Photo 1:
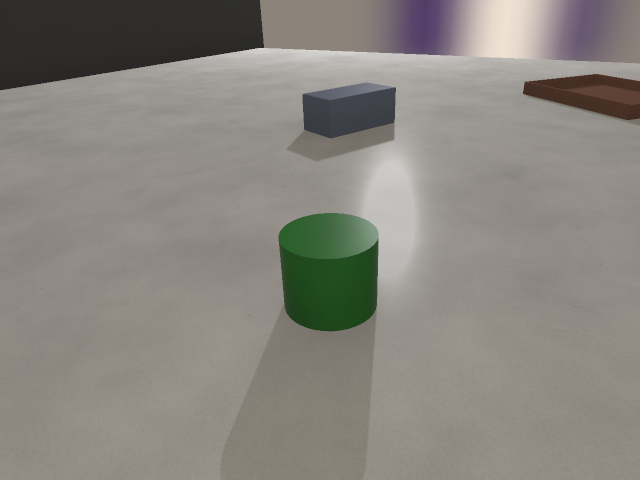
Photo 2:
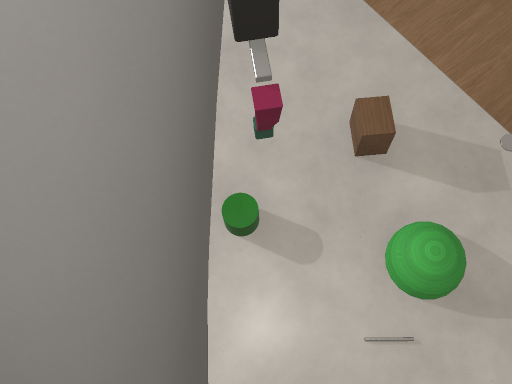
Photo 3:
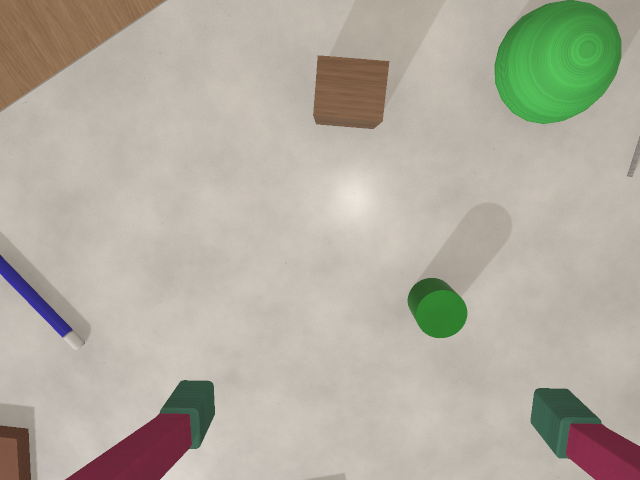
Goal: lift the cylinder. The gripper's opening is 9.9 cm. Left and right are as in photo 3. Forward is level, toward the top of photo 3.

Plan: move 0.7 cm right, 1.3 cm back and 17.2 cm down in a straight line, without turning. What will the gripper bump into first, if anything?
The cylinder
